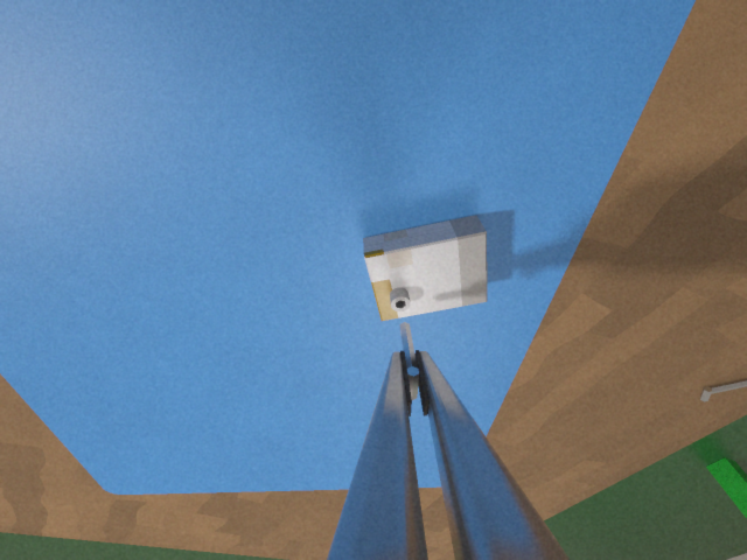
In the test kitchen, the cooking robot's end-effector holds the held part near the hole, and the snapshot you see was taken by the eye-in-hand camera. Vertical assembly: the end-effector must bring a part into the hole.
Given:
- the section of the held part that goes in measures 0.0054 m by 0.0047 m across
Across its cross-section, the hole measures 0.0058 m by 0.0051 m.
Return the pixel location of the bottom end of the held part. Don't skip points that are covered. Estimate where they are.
(404, 325)
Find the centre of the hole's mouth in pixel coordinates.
(400, 304)
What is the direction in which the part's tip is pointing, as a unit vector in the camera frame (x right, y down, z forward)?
[-0.03, -0.51, 0.86]
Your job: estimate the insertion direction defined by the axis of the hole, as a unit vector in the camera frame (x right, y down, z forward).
[-0.05, -0.60, 0.80]
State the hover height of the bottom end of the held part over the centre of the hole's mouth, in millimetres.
10.9 mm
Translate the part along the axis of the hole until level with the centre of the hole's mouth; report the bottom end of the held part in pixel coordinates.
(401, 310)
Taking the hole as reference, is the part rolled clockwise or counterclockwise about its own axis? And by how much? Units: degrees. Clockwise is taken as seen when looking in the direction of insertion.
Hard to tell from this view: somewhere between 19° clockwise and 15° counterclockwise. I'd look again from closer, or from another side.
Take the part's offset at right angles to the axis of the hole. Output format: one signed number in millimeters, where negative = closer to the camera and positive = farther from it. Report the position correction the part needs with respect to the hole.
-4.4
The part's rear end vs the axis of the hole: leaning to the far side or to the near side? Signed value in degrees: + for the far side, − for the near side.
-6
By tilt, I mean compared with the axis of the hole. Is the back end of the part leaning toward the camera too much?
Yes
